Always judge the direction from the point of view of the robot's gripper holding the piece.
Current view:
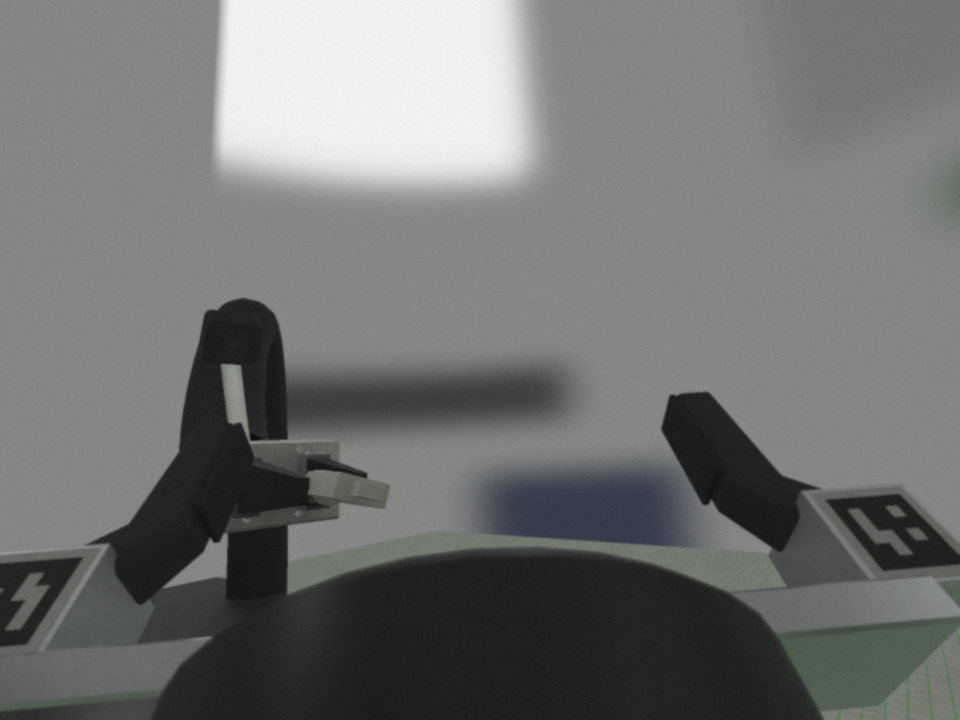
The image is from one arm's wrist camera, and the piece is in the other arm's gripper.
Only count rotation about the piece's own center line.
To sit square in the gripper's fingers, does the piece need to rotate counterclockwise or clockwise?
Clockwise
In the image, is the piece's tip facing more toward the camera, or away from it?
Toward
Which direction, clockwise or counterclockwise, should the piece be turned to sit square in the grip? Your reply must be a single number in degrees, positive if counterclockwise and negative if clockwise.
-17
